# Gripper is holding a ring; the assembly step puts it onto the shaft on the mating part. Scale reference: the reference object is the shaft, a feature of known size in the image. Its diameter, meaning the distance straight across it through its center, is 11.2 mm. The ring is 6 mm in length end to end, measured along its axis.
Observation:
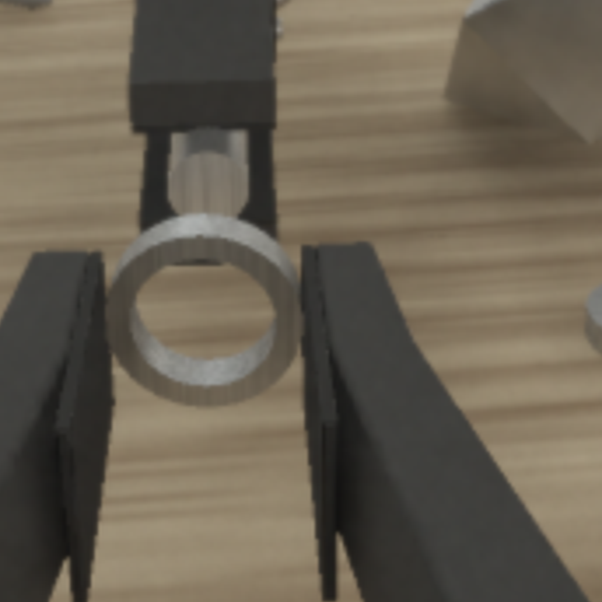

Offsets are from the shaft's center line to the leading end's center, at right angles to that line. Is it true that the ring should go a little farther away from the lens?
No
